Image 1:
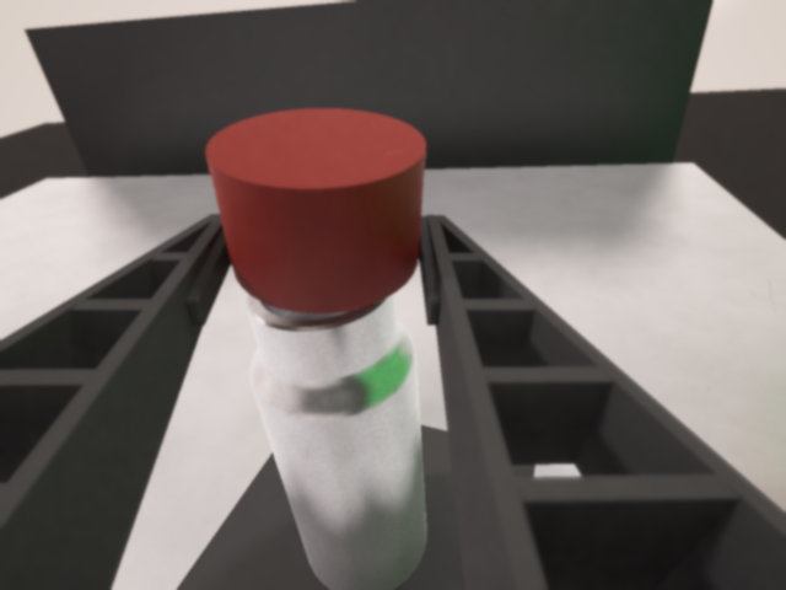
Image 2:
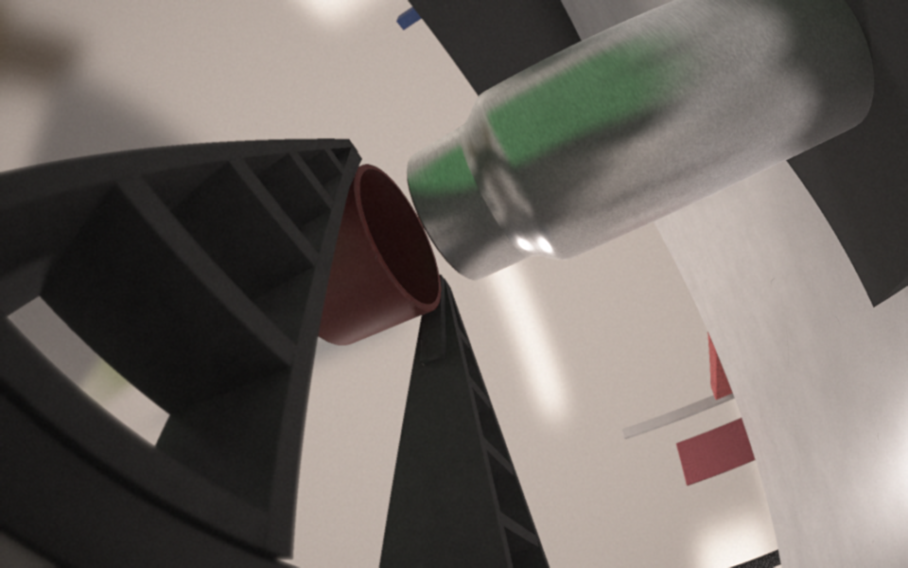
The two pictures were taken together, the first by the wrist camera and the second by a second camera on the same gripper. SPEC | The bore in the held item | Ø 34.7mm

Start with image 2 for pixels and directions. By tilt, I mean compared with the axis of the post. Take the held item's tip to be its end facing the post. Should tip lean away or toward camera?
toward

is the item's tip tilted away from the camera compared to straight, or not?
yes

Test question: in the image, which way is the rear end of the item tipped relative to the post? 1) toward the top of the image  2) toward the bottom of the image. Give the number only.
1

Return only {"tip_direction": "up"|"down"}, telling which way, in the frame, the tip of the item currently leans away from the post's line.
{"tip_direction": "down"}

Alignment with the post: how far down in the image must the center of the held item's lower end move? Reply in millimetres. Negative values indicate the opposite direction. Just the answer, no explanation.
1

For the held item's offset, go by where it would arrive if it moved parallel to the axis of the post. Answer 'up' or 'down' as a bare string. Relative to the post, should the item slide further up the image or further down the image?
down

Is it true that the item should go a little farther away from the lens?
Yes

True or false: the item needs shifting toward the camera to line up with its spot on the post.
False
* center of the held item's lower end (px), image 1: (327, 255)
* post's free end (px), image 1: (319, 284)
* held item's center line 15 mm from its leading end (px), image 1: (322, 188)
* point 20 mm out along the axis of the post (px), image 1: (304, 201)
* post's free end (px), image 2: (447, 216)
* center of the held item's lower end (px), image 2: (402, 234)
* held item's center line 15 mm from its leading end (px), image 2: (351, 260)
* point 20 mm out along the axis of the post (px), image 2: (382, 251)
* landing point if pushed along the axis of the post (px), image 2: (437, 216)
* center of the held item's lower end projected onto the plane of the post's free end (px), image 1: (334, 294)
